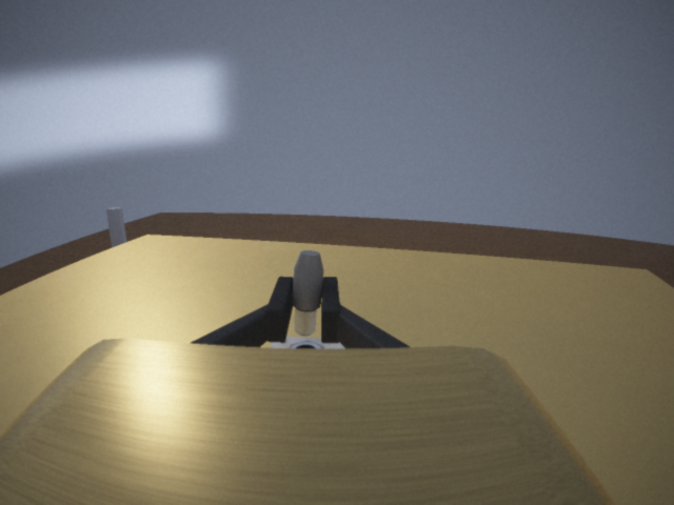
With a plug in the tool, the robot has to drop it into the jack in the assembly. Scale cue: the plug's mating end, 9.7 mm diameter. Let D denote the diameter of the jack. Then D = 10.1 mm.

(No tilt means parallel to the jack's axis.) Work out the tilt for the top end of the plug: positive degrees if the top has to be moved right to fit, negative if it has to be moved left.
-6.2°
